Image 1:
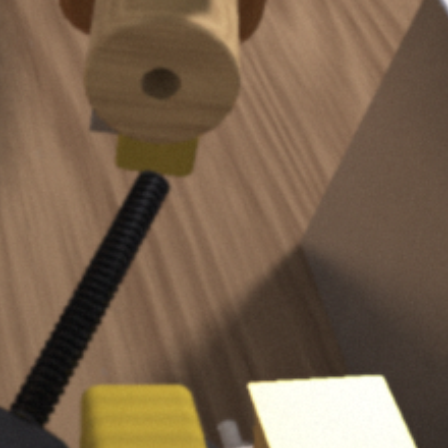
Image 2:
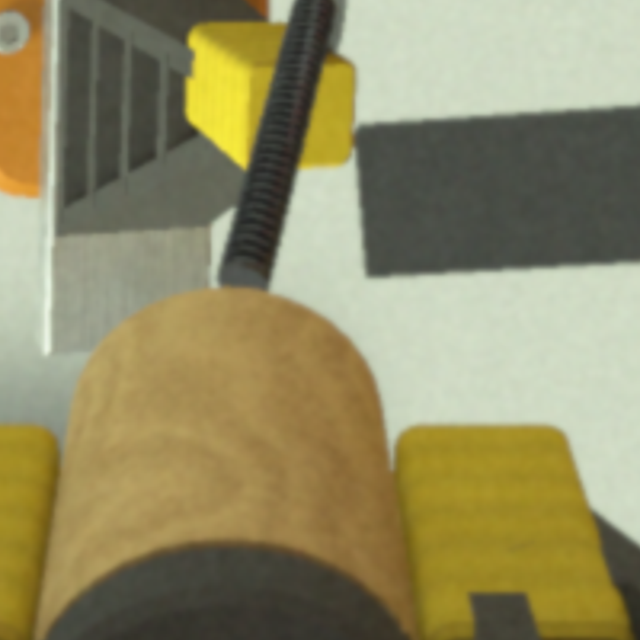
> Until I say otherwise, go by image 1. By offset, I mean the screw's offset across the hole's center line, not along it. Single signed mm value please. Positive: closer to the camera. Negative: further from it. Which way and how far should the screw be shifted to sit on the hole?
1.1
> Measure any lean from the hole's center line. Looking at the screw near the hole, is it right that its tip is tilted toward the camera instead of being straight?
Yes
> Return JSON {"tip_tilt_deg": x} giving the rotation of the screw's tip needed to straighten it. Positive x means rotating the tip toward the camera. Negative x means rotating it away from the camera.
{"tip_tilt_deg": -10.8}
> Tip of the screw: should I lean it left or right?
Left.
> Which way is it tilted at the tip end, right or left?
right
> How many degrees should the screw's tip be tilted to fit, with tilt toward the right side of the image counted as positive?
-19.5°
